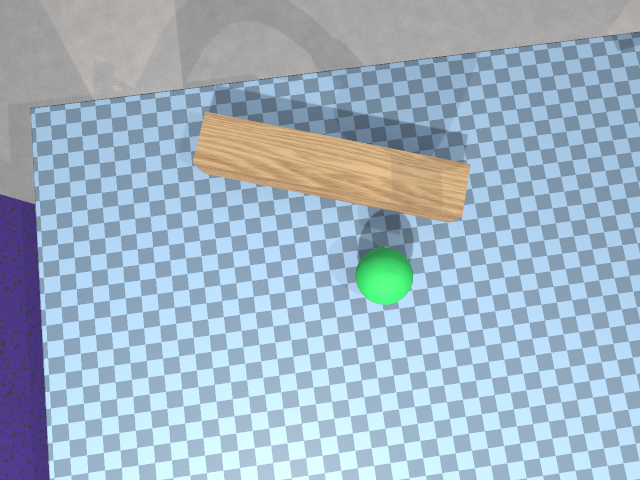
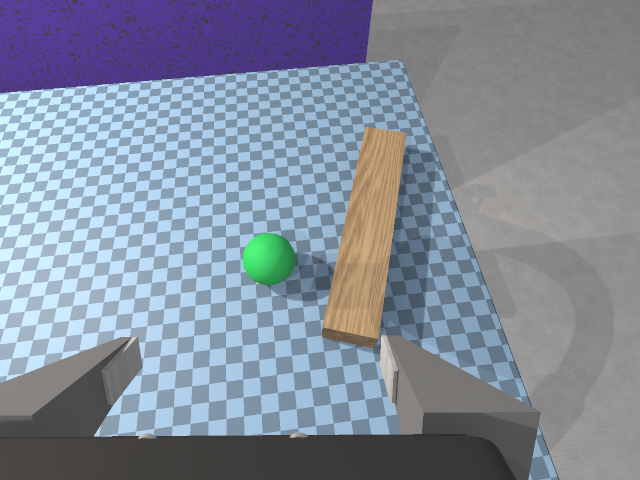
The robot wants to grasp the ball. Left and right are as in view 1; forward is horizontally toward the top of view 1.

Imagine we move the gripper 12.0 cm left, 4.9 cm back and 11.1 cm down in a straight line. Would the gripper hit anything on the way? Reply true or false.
false
